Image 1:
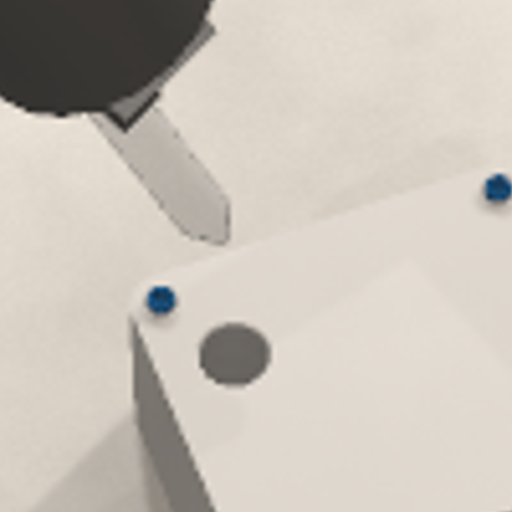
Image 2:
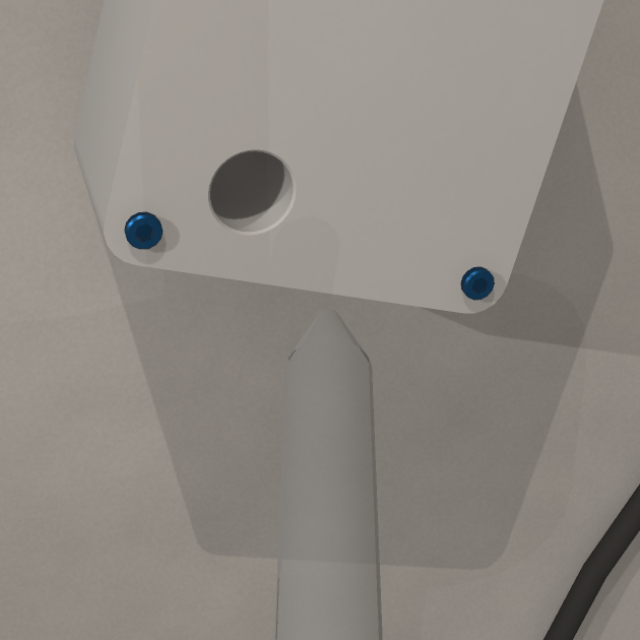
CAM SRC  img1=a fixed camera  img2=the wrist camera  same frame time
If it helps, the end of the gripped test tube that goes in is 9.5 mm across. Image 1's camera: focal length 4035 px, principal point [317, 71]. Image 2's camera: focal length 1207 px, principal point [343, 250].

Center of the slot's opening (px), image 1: [233, 354]
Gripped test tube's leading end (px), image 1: [224, 239]
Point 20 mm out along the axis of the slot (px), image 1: [233, 294]
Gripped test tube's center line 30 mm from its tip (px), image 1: [147, 141]
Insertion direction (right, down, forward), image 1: [-0.01, 0.56, 0.83]
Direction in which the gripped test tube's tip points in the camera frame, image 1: [0.39, 0.54, 0.74]
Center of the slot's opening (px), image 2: [252, 193]
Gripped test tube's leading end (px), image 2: [328, 316]
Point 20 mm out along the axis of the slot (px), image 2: [288, 244]
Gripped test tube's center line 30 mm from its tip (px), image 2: [328, 531]
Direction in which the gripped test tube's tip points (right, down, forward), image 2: [-0.01, -0.64, 0.77]
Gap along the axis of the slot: 3.86 cm
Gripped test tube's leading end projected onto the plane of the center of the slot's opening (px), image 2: [250, 202]
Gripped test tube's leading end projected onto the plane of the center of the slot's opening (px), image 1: [225, 358]

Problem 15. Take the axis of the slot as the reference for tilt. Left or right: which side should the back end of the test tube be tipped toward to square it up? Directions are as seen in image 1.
Right

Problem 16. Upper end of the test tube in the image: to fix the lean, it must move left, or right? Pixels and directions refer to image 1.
right

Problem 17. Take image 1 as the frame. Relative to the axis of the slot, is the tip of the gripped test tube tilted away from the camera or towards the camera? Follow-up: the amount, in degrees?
Towards, 3 degrees

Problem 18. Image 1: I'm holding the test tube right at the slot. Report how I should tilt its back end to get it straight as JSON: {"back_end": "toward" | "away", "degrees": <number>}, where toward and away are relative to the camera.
{"back_end": "toward", "degrees": 3}

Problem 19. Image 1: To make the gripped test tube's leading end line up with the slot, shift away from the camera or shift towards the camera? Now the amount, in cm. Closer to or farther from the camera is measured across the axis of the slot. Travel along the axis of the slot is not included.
Away, 0.06 cm

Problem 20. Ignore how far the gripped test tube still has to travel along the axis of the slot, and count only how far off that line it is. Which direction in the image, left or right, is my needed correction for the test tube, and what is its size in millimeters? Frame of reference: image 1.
Right, 1.4 mm

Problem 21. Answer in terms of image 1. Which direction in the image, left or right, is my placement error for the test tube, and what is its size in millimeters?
Left, 1.4 mm
